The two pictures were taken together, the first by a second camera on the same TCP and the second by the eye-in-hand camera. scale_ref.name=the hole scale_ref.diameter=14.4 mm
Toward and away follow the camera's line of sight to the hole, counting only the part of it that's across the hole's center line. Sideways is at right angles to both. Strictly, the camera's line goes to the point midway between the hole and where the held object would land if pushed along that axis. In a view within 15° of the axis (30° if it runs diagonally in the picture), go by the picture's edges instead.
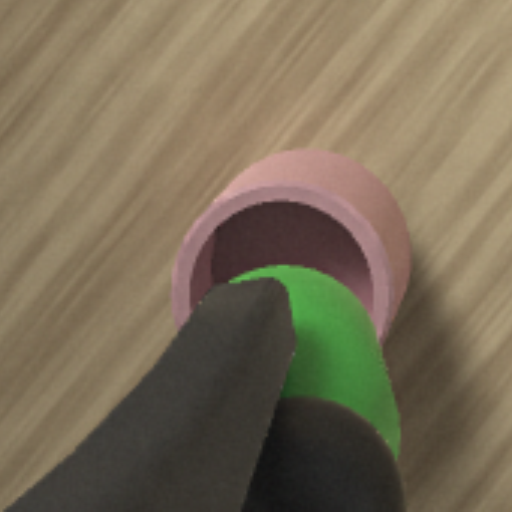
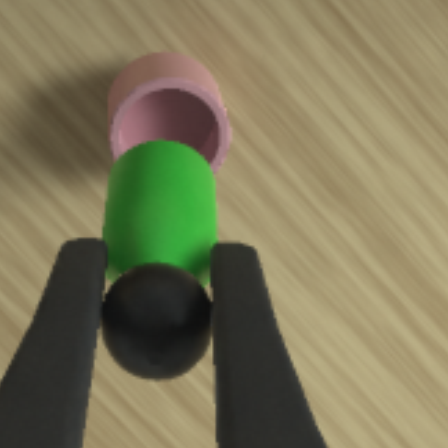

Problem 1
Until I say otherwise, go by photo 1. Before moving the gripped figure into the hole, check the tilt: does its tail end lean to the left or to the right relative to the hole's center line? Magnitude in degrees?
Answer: 11° right
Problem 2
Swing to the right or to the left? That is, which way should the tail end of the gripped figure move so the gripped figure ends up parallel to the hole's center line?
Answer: left
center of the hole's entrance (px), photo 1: (281, 294)
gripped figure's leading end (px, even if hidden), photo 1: (280, 363)
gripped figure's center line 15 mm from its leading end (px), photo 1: (289, 436)
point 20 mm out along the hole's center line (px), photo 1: (235, 366)
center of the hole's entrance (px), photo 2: (169, 137)
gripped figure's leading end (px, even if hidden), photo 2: (161, 185)
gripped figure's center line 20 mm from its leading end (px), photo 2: (158, 278)
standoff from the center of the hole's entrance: 14 mm
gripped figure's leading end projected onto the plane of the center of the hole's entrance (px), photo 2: (156, 149)
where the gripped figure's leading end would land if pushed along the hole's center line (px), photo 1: (308, 315)
